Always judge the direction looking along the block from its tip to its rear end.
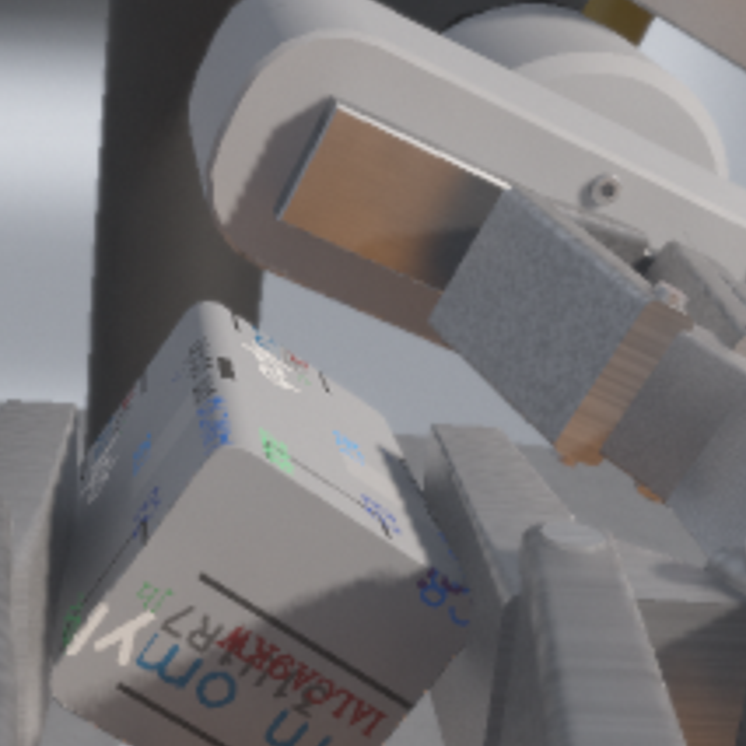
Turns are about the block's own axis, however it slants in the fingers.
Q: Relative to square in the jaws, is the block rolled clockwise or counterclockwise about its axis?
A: counterclockwise
